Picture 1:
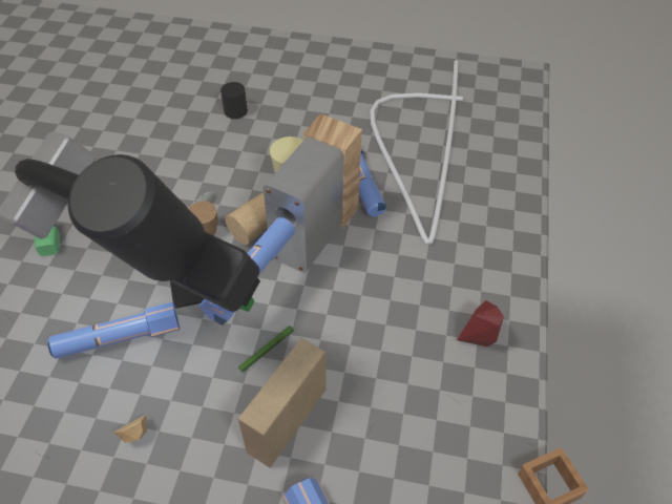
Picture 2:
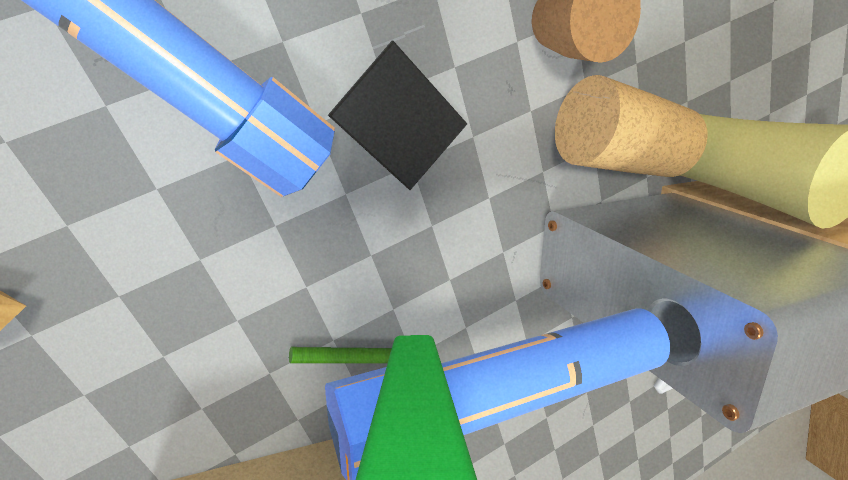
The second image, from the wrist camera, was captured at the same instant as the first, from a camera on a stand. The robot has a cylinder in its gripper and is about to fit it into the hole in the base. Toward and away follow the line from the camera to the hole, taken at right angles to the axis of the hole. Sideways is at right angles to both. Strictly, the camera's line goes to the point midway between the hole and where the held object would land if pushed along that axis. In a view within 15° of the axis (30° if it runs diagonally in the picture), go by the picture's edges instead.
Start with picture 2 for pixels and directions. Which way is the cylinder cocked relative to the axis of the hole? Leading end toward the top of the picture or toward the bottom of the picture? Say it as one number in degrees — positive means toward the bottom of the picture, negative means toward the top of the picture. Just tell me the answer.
-1
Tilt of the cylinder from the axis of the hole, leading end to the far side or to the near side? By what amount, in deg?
Far side, 1°
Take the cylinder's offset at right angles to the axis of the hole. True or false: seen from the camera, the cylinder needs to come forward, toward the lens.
True
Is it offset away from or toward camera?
Away
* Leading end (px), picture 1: (286, 224)
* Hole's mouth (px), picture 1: (285, 216)
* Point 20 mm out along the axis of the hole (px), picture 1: (271, 234)
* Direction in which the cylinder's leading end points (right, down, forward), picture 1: [0.49, -0.67, 0.56]
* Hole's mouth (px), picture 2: (671, 332)
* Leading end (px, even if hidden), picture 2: (649, 336)
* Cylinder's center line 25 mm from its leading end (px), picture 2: (584, 356)
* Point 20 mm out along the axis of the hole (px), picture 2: (618, 347)
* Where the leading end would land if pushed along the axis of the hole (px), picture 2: (658, 333)
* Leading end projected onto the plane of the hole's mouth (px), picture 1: (289, 221)
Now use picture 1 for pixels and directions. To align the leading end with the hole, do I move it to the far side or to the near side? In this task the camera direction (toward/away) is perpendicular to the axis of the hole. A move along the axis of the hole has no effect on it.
Near side
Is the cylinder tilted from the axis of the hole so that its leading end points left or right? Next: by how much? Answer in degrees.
Right, 1°
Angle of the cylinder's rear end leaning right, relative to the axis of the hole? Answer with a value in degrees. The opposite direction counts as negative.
-1
